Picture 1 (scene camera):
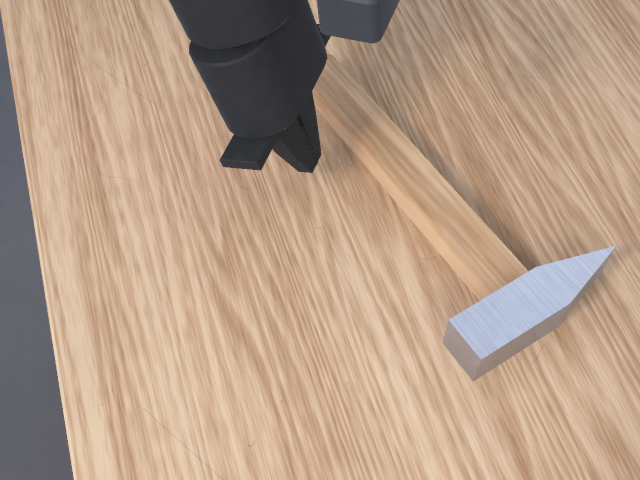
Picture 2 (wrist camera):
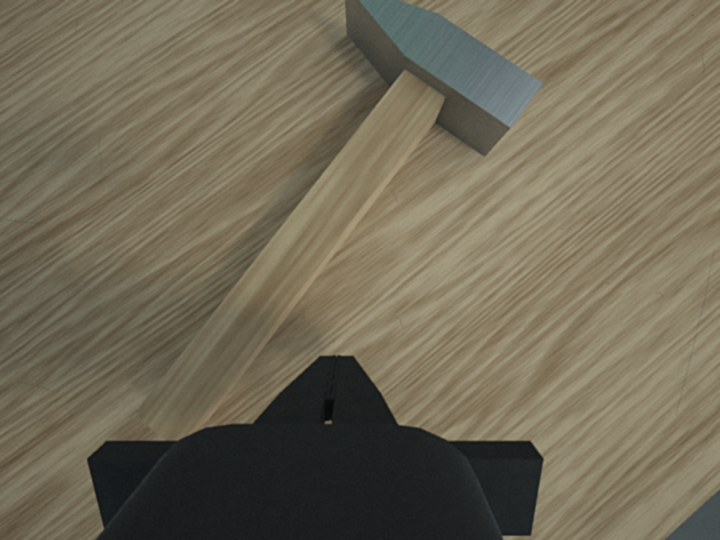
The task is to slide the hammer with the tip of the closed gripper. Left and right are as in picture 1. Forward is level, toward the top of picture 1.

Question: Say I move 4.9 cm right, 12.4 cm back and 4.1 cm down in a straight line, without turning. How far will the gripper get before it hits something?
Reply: About 4.8 cm
